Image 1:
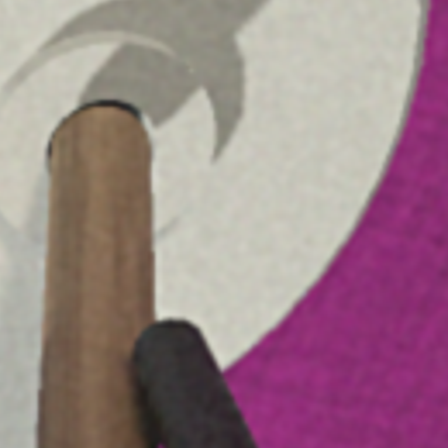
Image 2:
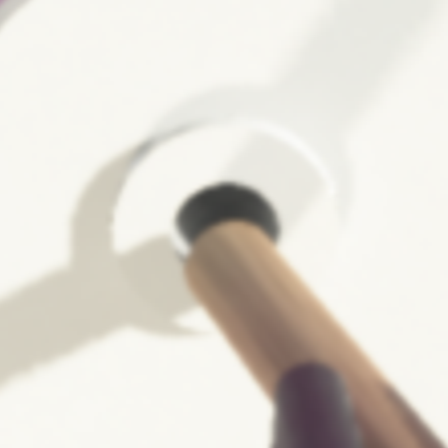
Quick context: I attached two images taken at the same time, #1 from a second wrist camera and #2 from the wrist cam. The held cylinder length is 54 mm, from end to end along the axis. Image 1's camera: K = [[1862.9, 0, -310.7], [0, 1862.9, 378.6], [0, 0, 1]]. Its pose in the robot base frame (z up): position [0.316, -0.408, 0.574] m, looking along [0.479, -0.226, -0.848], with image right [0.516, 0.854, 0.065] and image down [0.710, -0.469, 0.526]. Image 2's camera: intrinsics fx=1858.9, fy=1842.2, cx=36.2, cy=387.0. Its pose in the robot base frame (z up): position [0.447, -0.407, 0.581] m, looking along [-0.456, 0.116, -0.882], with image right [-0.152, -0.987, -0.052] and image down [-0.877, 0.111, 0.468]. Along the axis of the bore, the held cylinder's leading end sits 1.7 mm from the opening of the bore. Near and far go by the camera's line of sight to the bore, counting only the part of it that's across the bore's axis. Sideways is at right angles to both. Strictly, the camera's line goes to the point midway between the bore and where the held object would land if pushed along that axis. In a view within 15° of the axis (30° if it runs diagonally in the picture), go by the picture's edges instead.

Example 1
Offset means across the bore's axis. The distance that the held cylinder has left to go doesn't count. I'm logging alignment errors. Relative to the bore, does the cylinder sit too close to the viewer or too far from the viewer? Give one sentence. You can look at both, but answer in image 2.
It sits too far from the viewer.

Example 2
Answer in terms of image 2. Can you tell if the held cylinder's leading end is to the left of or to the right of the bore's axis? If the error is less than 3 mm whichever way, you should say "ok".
ok

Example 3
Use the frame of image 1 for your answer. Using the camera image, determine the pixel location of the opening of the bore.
[101, 151]

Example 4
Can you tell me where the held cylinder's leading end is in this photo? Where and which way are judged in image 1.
[100, 142]

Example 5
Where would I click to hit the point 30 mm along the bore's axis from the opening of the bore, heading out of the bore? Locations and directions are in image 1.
[220, 351]

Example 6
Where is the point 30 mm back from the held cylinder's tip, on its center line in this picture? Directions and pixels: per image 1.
[98, 384]

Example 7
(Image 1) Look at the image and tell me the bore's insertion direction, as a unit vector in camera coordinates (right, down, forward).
[-0.06, -0.53, 0.85]

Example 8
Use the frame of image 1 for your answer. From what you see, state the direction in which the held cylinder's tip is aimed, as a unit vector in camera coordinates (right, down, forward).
[0.18, -0.61, 0.77]

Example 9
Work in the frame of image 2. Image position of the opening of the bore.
[225, 232]

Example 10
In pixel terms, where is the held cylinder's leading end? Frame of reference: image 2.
[225, 260]

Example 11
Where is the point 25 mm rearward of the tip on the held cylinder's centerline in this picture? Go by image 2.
[338, 404]

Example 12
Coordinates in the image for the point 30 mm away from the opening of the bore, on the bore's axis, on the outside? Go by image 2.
[243, 413]

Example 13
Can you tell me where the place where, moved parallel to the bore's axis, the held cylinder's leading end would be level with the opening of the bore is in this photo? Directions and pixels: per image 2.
[224, 251]

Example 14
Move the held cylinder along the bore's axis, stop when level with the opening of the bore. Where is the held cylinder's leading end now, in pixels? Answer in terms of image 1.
[95, 132]
